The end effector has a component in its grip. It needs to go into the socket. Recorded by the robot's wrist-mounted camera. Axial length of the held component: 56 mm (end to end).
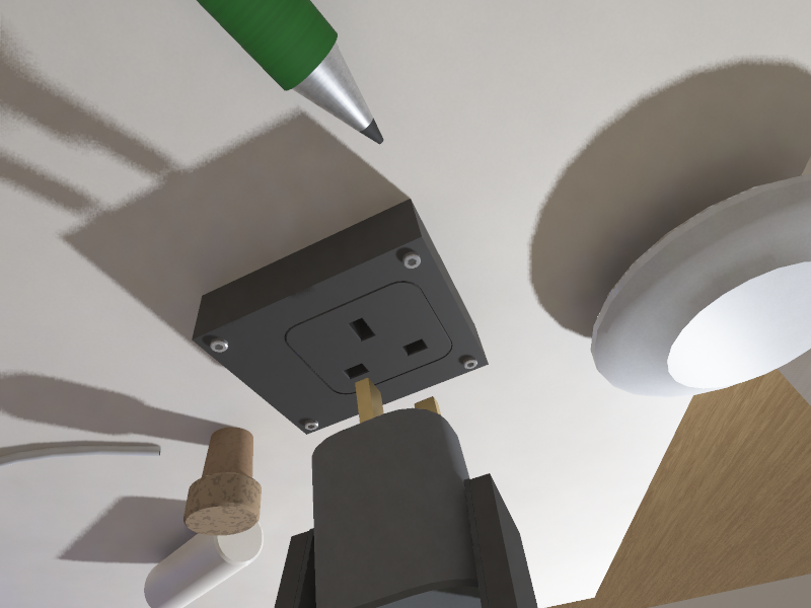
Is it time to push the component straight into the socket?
Yes. It's lined up and straight, so slide it straight in.
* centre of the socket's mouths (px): (372,343)
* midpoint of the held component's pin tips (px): (379,399)
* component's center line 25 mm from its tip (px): (391,480)
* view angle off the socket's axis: 48°
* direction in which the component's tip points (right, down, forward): [-0.17, -0.67, 0.72]
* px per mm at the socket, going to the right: 3.1
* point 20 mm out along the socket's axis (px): (378,394)
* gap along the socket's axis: 22 mm
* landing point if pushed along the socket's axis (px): (371,343)
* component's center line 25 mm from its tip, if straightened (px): (389,481)
